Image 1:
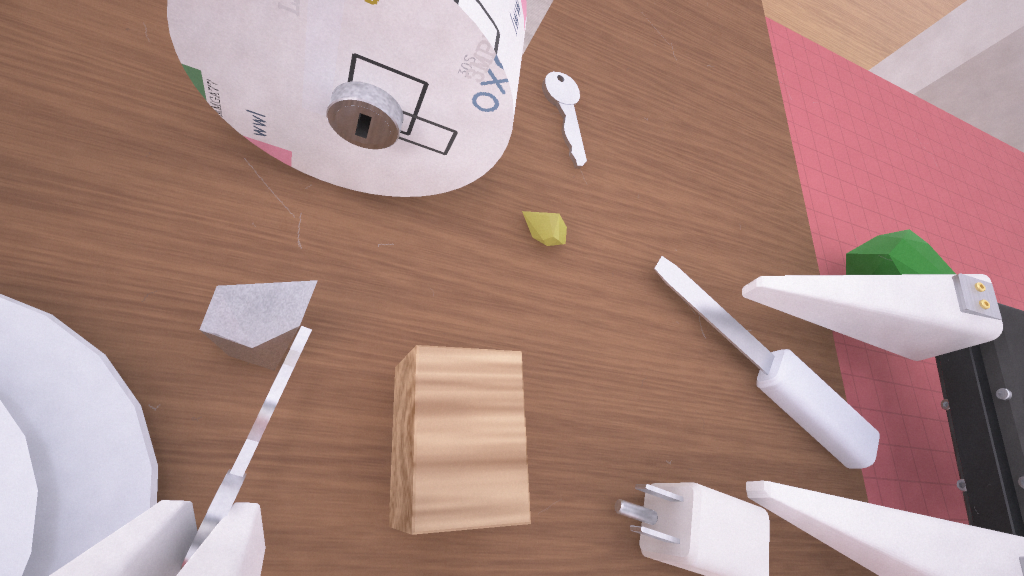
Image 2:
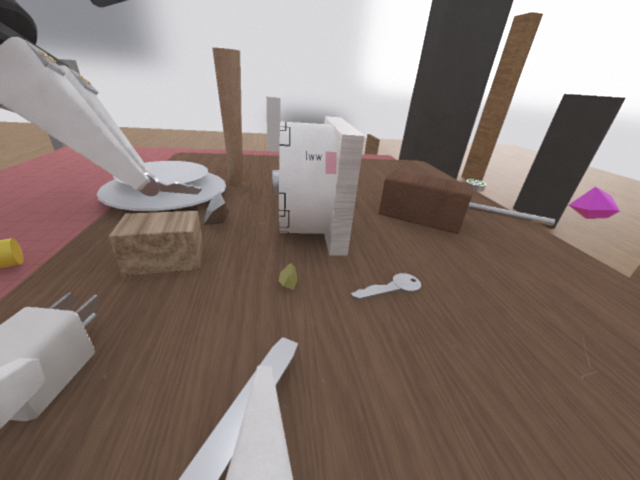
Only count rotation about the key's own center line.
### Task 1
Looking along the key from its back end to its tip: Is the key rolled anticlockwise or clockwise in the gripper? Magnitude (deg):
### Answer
clockwise, 24°

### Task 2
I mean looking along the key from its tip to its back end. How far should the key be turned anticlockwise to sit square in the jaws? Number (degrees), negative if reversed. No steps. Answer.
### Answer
-24
